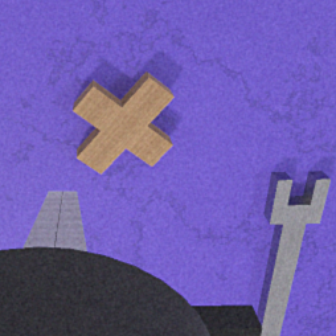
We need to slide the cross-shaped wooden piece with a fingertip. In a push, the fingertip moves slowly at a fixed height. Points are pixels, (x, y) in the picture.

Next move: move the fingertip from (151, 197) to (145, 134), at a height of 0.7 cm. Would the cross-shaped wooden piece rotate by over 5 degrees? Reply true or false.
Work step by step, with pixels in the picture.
In the picture, it goes mostly up.
The center of mass is at (123, 124).
The push's line passes right of the center of mass.
Pushing up, right of the center of mass, turns it counterclockwise.
Answer: true
